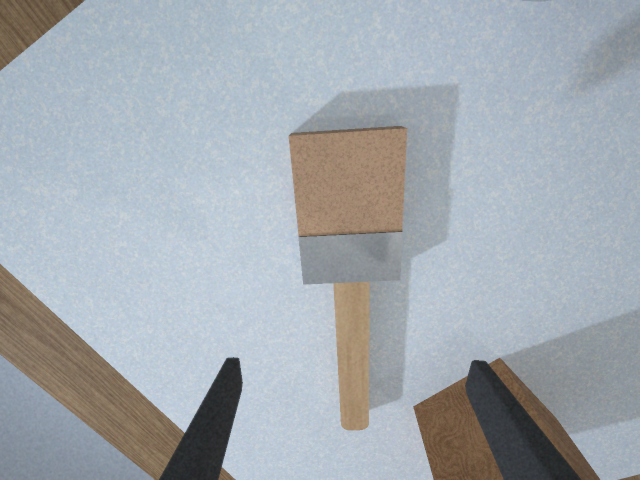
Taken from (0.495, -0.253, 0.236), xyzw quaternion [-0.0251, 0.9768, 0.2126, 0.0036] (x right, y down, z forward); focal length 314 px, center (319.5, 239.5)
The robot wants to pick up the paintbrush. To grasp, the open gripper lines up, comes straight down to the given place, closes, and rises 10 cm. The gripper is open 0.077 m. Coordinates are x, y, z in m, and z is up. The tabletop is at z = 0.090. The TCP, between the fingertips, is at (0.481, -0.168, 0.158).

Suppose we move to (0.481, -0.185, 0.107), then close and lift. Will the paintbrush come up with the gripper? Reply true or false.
false
